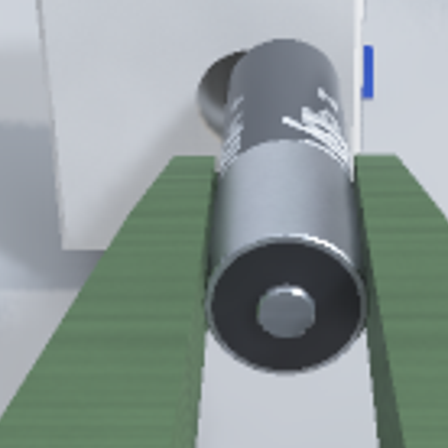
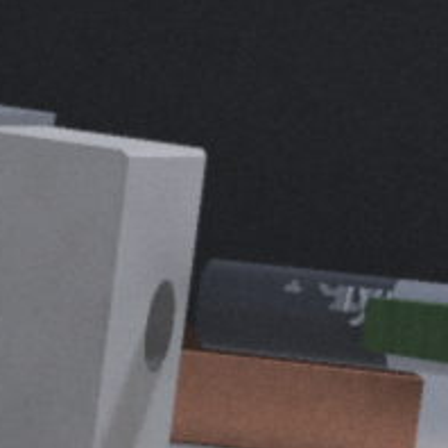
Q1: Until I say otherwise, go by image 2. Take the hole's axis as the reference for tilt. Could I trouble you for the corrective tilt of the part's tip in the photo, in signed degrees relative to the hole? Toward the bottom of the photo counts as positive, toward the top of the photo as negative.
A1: -3°
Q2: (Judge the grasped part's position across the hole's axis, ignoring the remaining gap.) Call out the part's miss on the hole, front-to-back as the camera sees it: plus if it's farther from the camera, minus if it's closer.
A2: +5.0 mm
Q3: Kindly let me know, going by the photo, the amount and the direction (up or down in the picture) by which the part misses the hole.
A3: Up, 6.2 mm
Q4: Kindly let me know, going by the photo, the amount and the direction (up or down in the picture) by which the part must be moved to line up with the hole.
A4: Down, 6.2 mm
